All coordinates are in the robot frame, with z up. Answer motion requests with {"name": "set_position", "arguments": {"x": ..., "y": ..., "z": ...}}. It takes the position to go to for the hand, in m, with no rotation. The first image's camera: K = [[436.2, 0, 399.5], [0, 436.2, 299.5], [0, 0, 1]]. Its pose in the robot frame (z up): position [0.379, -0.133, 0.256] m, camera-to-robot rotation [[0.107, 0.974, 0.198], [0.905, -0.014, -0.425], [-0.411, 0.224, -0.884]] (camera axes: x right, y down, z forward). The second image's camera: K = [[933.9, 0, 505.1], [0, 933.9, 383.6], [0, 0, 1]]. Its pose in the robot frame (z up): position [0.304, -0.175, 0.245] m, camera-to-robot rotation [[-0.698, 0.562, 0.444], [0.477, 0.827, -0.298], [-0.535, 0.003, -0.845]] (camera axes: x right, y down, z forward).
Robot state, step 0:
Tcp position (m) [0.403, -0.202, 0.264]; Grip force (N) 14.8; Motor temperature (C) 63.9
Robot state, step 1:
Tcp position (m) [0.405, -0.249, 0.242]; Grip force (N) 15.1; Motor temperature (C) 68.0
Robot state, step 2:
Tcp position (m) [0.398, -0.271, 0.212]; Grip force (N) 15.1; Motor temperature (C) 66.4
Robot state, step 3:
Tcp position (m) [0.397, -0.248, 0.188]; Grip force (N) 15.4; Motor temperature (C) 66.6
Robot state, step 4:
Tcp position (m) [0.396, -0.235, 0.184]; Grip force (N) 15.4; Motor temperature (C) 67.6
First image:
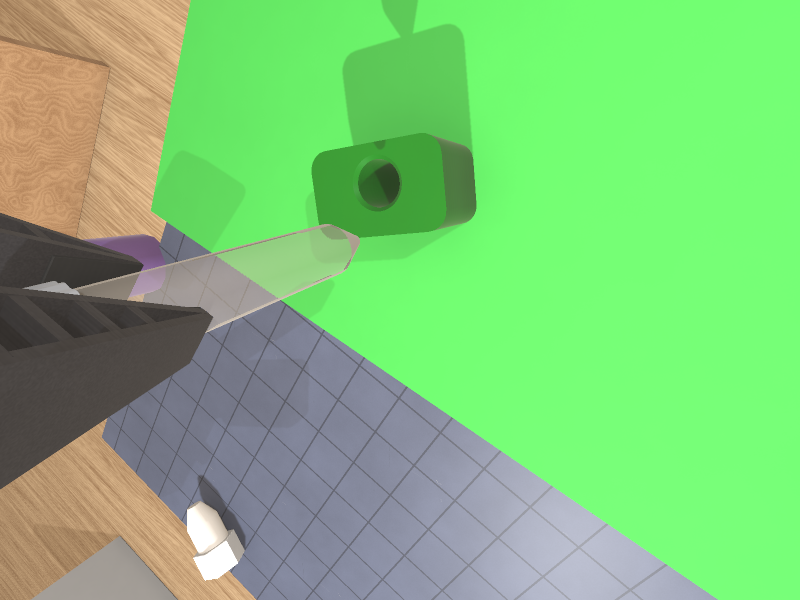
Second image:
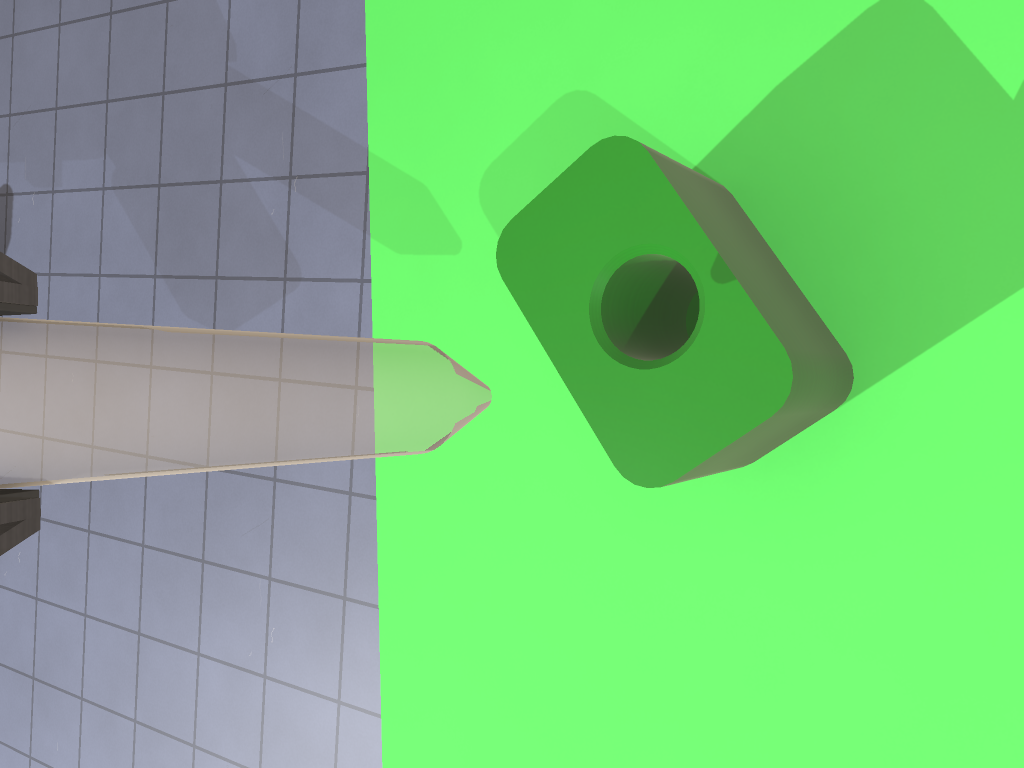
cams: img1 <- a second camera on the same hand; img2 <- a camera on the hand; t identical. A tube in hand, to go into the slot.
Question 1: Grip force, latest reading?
15.4 N

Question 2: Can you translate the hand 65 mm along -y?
{"name": "set_position", "arguments": {"x": 0.396, "y": -0.300, "z": 0.184}}

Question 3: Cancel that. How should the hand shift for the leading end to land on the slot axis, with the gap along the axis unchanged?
{"name": "set_position", "arguments": {"x": 0.371, "y": -0.241, "z": 0.184}}
